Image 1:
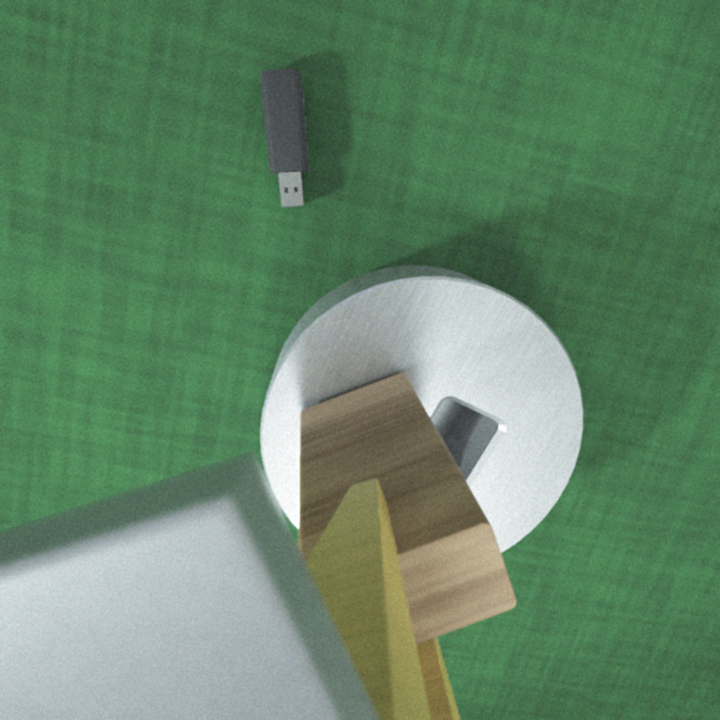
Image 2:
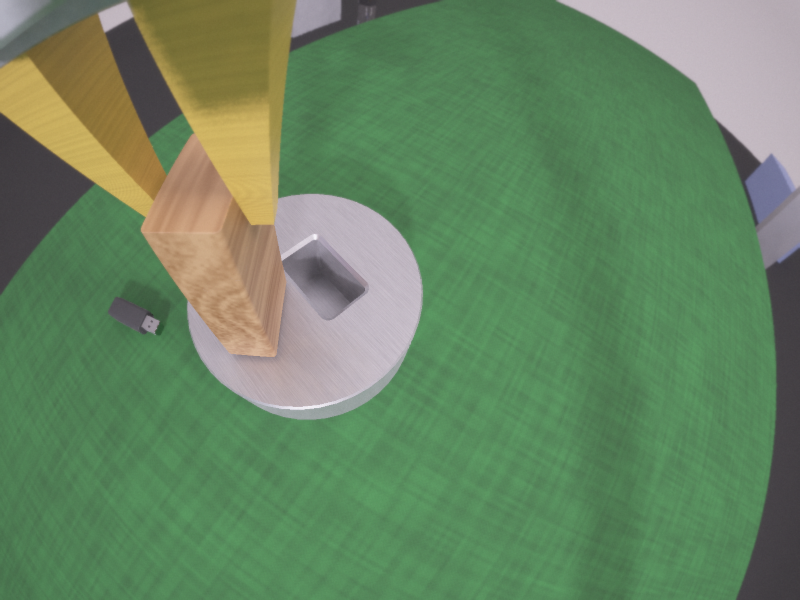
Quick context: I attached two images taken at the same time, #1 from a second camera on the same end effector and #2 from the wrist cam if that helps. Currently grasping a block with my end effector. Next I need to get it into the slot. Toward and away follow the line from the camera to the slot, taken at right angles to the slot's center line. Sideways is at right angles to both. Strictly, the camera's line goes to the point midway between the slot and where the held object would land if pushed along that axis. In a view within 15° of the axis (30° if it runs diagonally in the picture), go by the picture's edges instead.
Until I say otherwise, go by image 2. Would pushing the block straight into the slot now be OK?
No. Tilt the block's back end 3° left, pivoting on its leading end. Roll it 43° counterclockwise, as seen from its back end. Shift the block 34.7 mm right and 9.9 mm away from the camera. Then guide it straight in.
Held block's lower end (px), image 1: (362, 419)
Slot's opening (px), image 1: (447, 458)
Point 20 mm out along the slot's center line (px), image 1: (461, 486)
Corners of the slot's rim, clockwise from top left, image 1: (446, 398), (503, 425), (448, 514), (392, 491)
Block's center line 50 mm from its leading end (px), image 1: (384, 501)
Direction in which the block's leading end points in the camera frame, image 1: [-0.11, -0.31, 0.94]
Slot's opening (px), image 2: (320, 274)
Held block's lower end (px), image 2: (257, 314)
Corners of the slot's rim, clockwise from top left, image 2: (277, 261), (315, 235), (367, 288), (327, 318)
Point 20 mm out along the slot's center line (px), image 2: (317, 250)
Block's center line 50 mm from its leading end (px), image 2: (229, 249)
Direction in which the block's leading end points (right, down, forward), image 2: [-0.16, 0.47, 0.87]
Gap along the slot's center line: 2.4 mm
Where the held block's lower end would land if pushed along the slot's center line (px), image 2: (259, 316)
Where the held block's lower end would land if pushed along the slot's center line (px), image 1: (361, 416)
